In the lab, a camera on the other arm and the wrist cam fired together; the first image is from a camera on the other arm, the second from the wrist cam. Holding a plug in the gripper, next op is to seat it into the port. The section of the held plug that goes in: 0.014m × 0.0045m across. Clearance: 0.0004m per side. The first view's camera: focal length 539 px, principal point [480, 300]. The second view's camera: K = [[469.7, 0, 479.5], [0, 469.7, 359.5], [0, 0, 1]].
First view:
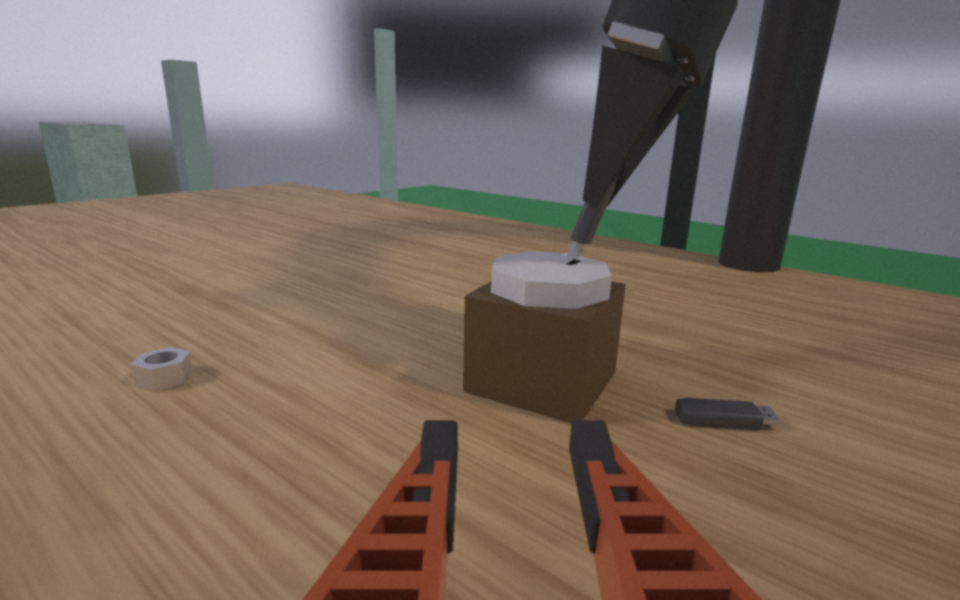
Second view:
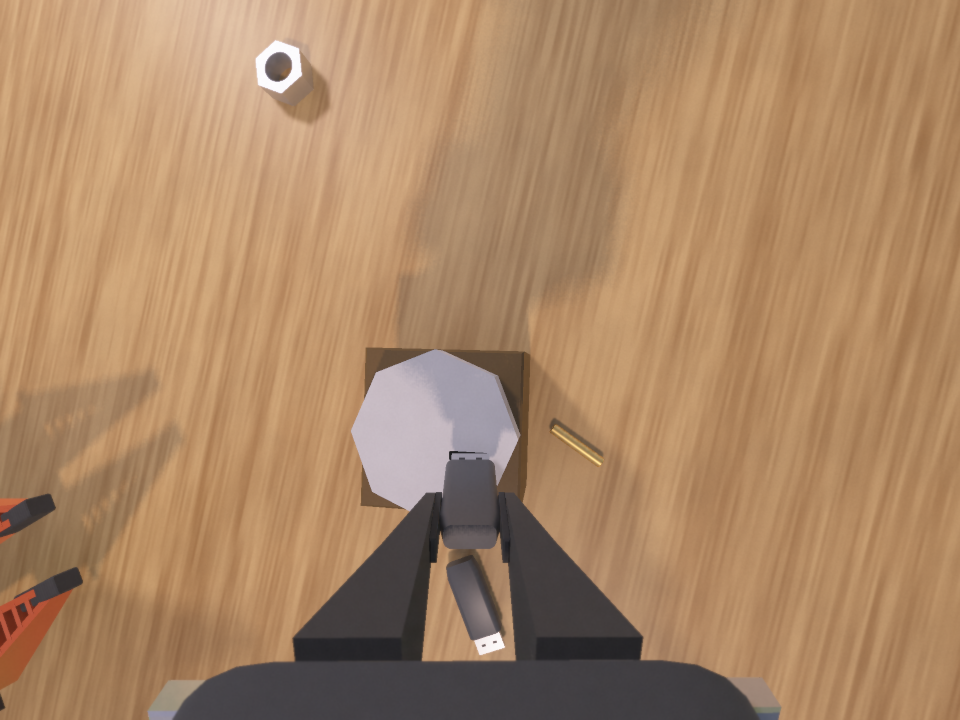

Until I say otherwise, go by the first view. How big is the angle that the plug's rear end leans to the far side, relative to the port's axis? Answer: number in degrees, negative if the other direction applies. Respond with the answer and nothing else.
4.9
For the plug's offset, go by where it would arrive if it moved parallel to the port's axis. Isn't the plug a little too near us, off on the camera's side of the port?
No
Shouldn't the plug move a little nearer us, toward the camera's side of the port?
Yes
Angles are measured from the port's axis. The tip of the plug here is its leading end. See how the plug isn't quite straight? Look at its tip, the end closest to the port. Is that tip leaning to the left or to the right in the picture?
Left
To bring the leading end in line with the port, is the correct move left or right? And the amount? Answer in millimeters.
0 mm
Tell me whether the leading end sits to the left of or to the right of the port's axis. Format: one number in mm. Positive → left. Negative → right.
0
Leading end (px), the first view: [574, 256]
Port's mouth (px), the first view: [573, 262]
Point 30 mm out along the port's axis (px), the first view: [578, 208]
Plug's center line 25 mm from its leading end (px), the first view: [591, 214]
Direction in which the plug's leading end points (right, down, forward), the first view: [-0.33, 0.90, 0.28]
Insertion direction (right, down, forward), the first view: [-0.03, 0.94, 0.33]
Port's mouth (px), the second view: [467, 458]
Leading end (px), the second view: [470, 458]
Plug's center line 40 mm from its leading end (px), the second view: [469, 520]
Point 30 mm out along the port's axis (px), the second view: [451, 476]
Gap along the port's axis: 3 mm
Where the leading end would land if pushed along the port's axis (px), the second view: [471, 457]
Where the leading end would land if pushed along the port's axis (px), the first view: [573, 261]
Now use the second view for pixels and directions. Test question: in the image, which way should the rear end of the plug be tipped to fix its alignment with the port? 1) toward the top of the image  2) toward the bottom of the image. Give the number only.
1
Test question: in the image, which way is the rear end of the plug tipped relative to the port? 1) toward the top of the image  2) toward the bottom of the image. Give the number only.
2
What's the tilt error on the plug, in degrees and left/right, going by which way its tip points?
9.3° left
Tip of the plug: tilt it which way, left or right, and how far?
9.3° to the right
